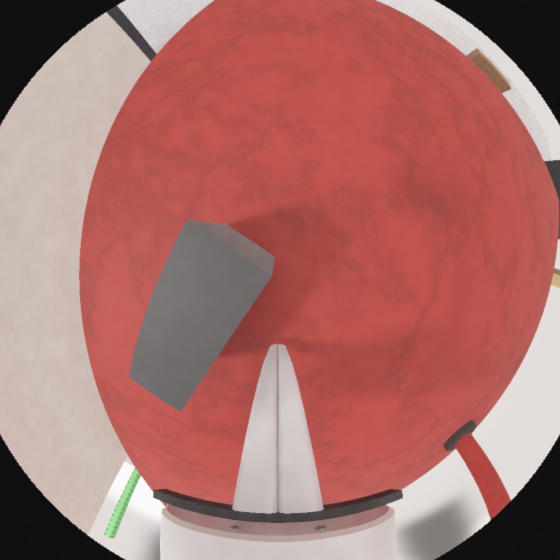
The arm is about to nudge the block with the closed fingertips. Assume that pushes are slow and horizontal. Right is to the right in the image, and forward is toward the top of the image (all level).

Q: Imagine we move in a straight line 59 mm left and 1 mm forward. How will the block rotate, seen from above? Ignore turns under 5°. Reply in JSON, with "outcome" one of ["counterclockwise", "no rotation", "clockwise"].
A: {"outcome": "clockwise"}
